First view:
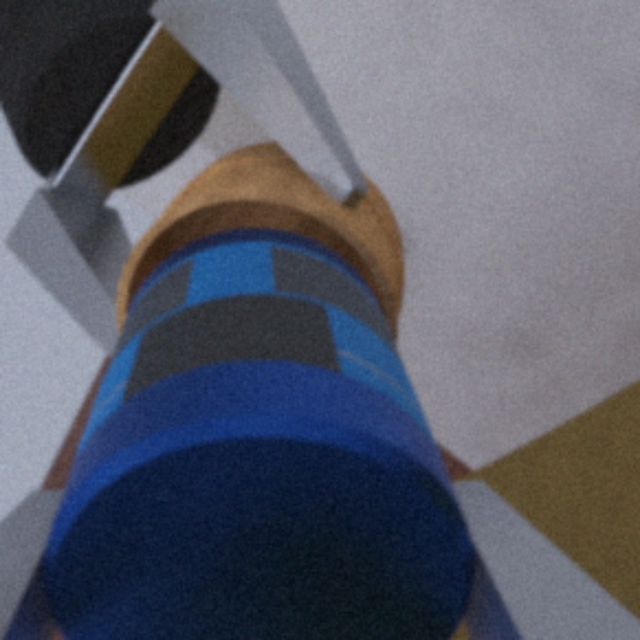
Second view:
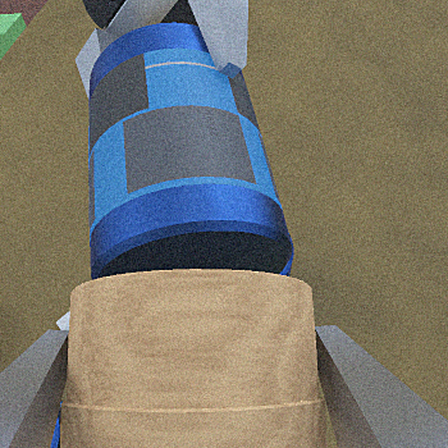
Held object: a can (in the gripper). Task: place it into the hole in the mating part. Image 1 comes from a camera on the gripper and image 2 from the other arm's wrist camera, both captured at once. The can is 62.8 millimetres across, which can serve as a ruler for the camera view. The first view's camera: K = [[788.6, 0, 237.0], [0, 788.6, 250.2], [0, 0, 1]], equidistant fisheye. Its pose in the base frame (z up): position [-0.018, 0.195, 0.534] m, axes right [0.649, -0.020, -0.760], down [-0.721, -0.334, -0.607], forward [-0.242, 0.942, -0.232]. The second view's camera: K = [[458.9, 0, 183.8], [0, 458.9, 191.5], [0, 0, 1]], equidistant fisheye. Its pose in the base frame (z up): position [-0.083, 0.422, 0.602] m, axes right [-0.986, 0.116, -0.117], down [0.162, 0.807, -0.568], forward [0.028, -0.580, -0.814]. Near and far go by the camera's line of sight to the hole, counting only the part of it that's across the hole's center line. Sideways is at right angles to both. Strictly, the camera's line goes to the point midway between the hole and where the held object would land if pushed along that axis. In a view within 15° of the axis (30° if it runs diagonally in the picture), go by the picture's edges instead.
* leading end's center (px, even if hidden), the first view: (254,352)
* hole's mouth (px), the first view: (252,329)
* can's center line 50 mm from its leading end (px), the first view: (256,468)
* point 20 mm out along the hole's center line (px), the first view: (237,365)
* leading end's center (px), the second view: (193,277)
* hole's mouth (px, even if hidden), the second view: (191,299)
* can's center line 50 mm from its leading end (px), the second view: (175,149)
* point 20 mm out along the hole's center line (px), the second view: (190,236)
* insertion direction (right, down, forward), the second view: [0.01, 0.91, -0.42]
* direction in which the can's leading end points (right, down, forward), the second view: [0.12, 0.83, -0.54]
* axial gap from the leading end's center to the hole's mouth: 8 mm
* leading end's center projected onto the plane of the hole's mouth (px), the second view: (194,301)
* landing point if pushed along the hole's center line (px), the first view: (260,338)
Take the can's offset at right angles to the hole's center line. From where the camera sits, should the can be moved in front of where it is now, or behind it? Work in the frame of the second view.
in front
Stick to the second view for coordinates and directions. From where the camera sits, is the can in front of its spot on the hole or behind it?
behind
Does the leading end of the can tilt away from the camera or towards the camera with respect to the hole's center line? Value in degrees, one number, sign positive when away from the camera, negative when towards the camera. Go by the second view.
-8
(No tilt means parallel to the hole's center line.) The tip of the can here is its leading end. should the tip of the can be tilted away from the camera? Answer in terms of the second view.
yes
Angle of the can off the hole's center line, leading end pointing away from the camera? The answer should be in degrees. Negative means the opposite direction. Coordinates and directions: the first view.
4
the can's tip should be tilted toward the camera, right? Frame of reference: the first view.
yes
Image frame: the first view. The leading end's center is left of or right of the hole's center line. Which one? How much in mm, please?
right, 3 mm
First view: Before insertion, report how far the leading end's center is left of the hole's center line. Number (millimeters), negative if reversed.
-3
